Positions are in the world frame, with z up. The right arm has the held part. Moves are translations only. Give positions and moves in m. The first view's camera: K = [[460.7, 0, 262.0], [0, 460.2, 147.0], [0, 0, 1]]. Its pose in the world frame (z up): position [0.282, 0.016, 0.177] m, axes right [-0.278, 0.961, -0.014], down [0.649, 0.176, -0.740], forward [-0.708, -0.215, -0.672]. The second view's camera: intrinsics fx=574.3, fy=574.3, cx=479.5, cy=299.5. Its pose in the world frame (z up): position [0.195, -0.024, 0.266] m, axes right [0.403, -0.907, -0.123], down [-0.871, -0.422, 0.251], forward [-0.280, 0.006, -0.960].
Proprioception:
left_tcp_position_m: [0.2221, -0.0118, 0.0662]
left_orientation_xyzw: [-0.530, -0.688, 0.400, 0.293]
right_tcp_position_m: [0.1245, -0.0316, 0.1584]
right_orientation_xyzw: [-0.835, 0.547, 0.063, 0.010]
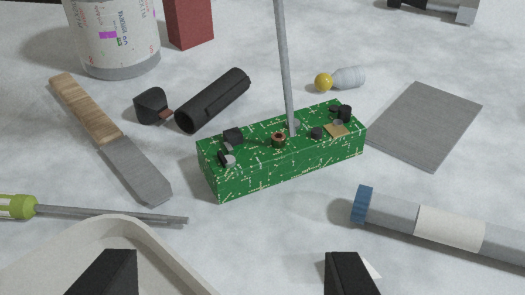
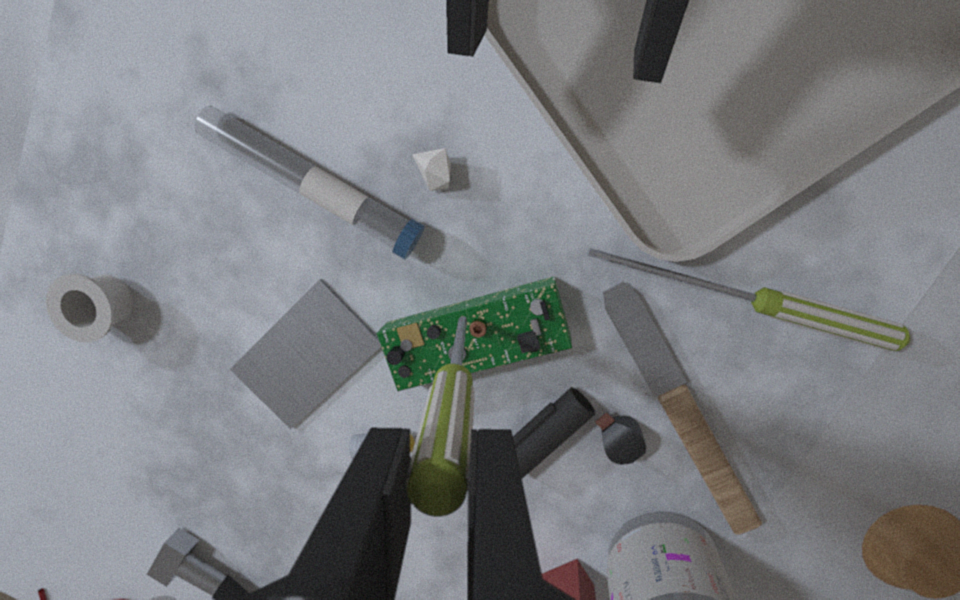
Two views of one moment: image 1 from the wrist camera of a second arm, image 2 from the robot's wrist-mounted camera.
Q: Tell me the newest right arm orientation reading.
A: [-0.835, 0.547, 0.063, 0.010]
